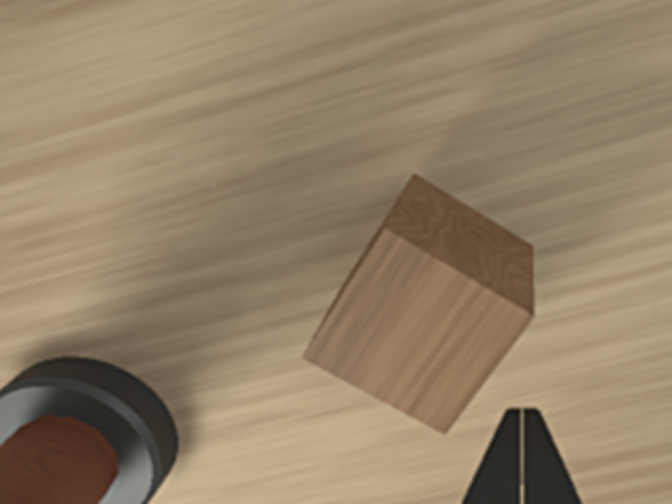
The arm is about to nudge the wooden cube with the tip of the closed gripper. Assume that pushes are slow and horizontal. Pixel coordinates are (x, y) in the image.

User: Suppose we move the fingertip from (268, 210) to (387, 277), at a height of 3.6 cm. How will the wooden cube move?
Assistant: It slides along with almost no turn.
